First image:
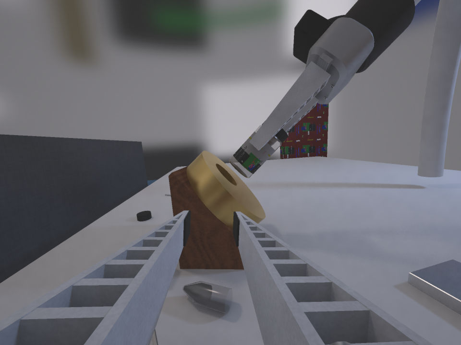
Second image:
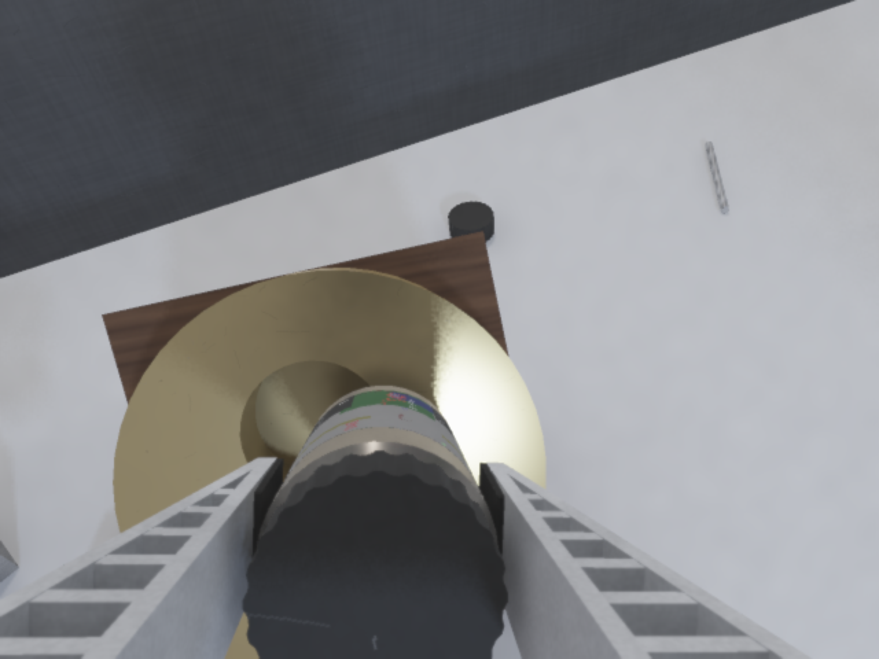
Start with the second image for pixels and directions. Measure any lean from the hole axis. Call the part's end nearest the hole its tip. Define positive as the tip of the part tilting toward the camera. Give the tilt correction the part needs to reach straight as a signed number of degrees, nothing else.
3
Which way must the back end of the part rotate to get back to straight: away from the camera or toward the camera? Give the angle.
Away from the camera, 3°
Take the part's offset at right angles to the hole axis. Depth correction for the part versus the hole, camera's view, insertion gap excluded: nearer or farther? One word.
nearer
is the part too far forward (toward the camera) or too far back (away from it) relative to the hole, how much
too far back, 1.5 mm
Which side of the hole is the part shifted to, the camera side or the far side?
The far side, 1.5 mm.
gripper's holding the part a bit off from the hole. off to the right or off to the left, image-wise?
to the right
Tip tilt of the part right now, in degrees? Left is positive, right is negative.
-2°
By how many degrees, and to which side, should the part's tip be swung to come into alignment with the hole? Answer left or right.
2 degrees, left
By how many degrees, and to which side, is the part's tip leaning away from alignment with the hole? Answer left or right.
2 degrees, right
